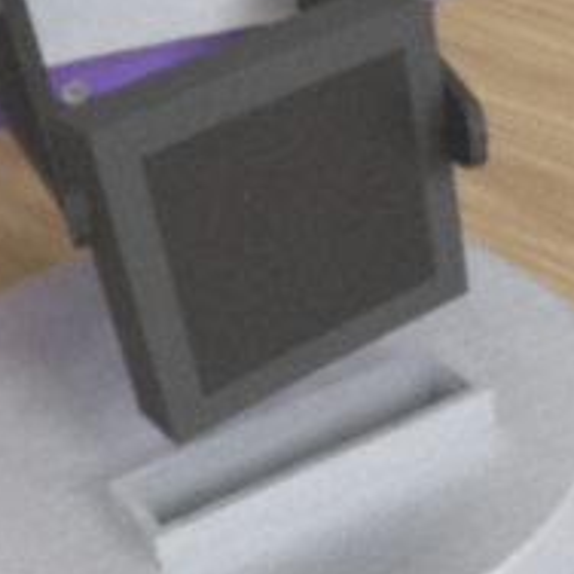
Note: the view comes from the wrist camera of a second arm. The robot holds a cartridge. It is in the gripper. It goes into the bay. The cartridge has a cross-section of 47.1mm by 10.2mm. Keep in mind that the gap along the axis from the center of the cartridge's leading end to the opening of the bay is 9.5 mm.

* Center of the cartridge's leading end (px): (309, 351)
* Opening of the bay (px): (303, 433)
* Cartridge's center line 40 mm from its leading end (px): (252, 79)
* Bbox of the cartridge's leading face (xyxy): [140, 267, 469, 448]
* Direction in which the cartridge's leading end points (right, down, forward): [0.14, 0.69, 0.71]
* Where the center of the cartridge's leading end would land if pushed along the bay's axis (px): (317, 408)
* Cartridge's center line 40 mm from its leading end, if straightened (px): (269, 74)
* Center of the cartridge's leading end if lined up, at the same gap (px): (294, 375)
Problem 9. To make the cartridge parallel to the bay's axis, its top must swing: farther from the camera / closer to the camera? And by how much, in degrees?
Farther, 1 degree
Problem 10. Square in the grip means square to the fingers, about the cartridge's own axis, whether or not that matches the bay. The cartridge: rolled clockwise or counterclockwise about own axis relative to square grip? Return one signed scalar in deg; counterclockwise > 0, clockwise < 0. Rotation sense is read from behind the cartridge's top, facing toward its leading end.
+18
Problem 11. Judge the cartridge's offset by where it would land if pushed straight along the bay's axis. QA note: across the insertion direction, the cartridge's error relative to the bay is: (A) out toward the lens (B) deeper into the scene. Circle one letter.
B
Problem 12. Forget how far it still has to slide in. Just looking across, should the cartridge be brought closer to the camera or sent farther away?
closer
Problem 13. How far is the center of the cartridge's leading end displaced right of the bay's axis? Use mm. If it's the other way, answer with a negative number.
+2
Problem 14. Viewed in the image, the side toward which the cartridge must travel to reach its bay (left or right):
Left
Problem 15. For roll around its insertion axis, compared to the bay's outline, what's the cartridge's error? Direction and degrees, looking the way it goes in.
Counterclockwise 4°
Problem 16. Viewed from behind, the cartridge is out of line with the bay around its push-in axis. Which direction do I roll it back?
Clockwise
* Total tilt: 3 degrees
